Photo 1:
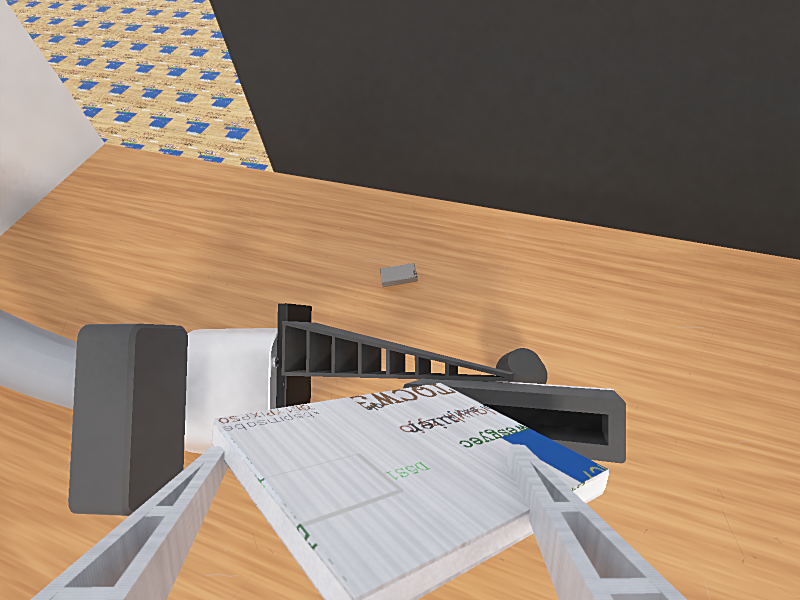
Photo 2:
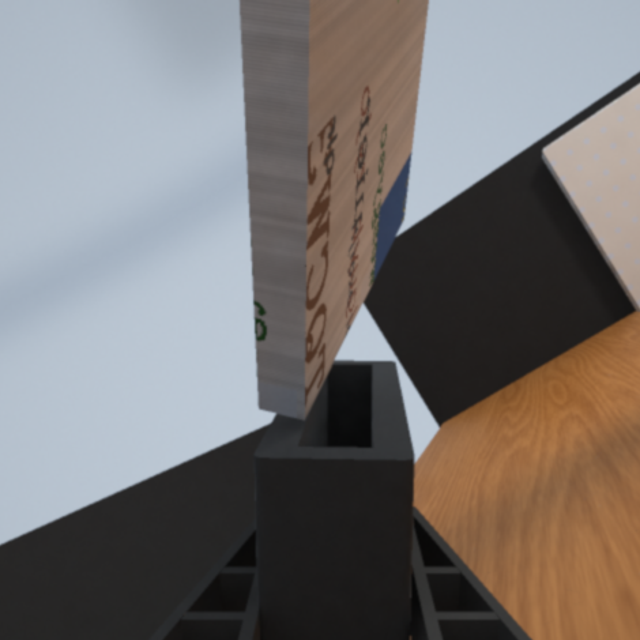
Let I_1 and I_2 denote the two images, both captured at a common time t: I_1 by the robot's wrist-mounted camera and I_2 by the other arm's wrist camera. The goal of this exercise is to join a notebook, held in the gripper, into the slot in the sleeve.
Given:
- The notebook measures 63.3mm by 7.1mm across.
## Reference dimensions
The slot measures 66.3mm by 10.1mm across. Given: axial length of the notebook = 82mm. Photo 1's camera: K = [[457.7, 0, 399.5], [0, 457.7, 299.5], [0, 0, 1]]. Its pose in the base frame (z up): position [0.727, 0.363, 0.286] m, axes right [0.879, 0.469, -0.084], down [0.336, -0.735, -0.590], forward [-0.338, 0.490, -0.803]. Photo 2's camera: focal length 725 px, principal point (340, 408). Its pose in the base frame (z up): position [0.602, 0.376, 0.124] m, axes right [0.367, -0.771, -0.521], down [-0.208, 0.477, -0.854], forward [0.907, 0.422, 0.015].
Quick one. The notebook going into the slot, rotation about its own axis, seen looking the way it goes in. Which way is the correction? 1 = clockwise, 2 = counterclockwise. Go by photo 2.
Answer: 2
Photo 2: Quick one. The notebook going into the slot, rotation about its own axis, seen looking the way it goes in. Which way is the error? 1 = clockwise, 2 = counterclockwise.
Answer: 1
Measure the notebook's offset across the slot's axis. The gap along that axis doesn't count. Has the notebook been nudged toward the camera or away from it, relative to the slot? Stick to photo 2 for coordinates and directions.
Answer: Away from it
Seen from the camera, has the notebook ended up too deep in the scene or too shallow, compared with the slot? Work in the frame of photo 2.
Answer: Too deep
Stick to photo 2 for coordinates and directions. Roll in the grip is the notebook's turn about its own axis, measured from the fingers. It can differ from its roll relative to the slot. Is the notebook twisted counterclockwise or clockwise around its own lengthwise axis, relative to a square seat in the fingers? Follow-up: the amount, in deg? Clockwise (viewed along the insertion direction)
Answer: Clockwise, 13°
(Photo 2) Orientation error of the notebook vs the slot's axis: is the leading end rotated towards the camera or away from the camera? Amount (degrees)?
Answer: Away, 30°
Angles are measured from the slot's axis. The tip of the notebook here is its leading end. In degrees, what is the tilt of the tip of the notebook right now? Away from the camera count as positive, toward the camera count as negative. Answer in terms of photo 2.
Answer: +30°
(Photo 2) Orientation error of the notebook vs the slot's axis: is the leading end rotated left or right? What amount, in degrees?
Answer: Left, 2°
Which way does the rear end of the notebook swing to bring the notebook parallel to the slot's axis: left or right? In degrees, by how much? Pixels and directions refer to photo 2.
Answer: Left, 2°
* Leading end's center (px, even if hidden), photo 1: (509, 429)
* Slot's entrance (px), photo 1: (505, 420)
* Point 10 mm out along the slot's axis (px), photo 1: (501, 425)
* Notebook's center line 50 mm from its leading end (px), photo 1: (387, 465)
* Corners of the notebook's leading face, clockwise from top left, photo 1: (441, 384), (608, 470), (603, 490), (439, 399)
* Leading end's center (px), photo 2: (343, 300)
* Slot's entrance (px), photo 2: (344, 395)
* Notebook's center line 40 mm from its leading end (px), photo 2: (356, 60)
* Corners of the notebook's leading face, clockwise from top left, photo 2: (373, 216), (401, 221), (301, 420), (262, 411)
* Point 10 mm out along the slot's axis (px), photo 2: (344, 339)
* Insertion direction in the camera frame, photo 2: [0.00, 0.97, 0.23]
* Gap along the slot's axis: 16.4 mm
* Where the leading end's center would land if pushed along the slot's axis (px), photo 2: (343, 391)
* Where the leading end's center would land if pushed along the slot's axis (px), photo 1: (514, 420)
